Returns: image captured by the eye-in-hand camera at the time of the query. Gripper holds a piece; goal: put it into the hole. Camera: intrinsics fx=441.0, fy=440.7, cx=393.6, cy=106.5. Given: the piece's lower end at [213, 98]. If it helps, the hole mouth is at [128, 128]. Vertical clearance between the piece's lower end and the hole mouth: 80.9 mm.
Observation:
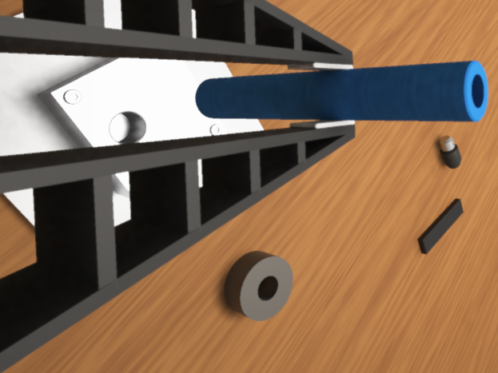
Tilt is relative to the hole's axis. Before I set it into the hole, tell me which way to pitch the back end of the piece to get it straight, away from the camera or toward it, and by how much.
Toward the camera by 7°
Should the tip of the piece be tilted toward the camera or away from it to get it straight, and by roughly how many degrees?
Away from the camera, 7°
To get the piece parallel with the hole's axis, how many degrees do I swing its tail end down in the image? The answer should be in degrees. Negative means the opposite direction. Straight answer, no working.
0
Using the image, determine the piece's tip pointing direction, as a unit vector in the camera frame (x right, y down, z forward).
[-0.85, 0.01, 0.53]
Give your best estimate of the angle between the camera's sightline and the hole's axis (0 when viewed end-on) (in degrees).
19°
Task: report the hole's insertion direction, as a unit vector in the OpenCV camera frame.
[-0.77, 0.01, 0.64]
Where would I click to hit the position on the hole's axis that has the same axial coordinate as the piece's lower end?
[211, 132]
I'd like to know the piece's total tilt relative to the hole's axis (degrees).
7°
